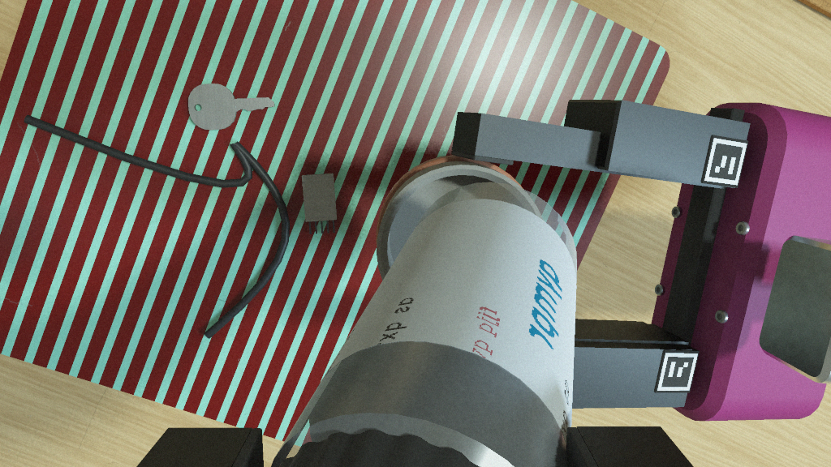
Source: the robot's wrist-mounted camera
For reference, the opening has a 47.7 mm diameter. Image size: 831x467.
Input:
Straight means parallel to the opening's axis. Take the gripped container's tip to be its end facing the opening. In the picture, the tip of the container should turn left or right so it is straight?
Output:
left
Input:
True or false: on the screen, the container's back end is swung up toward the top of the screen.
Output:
False
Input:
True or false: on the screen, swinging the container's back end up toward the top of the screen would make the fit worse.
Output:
False
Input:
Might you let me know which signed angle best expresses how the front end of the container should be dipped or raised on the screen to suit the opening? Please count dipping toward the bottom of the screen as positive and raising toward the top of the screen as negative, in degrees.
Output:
+15°
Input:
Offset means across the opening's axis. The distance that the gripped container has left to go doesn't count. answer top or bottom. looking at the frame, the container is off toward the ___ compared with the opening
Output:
top
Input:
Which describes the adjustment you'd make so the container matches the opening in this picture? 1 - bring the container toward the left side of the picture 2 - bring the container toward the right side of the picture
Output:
1
